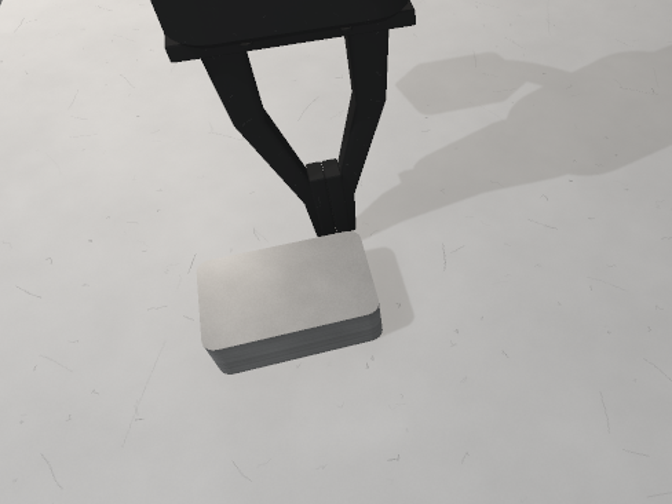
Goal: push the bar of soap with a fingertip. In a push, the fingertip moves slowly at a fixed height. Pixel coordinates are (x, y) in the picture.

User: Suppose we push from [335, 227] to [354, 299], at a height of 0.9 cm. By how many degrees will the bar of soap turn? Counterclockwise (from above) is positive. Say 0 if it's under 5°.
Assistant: -36
